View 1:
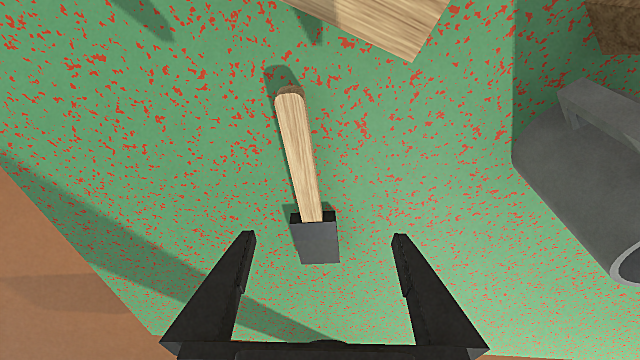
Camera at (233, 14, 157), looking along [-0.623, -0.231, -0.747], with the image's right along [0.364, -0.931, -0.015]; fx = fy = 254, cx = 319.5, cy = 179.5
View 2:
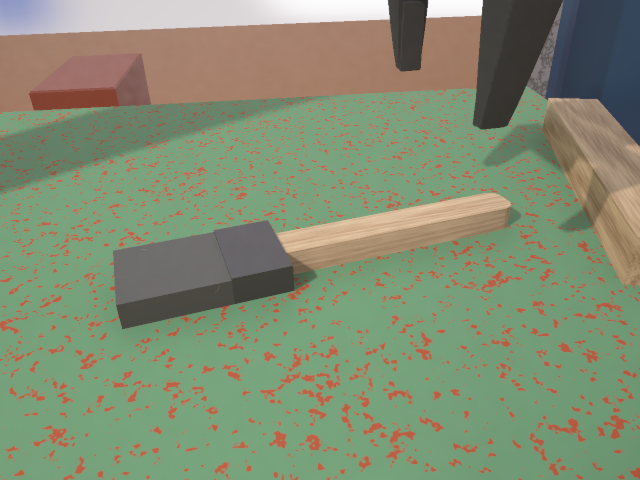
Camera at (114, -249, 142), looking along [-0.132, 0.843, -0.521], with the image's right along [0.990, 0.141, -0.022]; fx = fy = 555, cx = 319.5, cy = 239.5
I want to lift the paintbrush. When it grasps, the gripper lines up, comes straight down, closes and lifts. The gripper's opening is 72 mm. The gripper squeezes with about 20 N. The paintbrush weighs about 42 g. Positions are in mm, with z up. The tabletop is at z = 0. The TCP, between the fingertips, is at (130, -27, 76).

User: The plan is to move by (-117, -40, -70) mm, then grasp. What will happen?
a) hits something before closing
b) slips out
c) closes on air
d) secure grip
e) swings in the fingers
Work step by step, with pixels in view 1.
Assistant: Open fingertips: (284, 251) and (352, 252)
Their height above the table: 7 mm
Way in: clear.
The fingers overlap it by 5 mm from their tips.
Width at the pads: 42 mm
Once gripped, the pads press on it about 5° from head-on.
Weight: about 42 g
Center of mass: (311, 212), 62 mm horizontally from the middle of where it's gripped
The pads can hold that.
Answer: d
